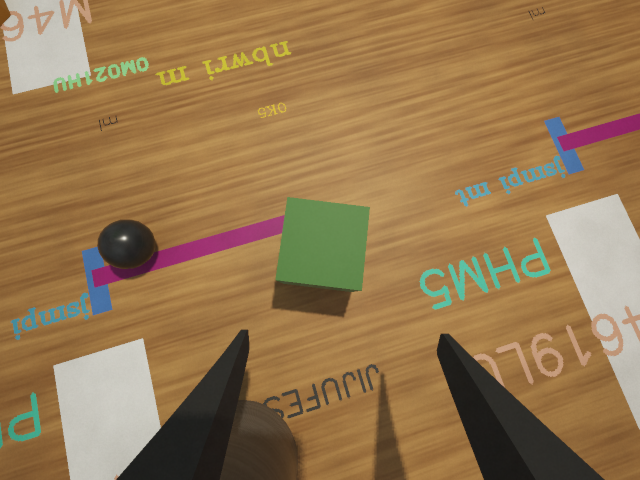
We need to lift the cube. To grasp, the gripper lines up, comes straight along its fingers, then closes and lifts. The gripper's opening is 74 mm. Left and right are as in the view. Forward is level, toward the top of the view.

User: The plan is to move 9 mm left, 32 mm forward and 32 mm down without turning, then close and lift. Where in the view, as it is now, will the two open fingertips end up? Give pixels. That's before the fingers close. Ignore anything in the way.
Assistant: [247, 264] and [393, 267]

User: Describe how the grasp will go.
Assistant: The fingers miss it, and close on air.

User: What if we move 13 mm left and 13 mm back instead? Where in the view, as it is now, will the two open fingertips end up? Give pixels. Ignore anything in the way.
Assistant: [213, 373] and [407, 376]

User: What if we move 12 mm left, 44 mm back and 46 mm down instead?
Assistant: [240, 416] and [386, 419]

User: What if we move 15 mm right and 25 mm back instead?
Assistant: [286, 408] and [482, 411]

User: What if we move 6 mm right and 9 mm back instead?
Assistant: [263, 363] and [455, 367]
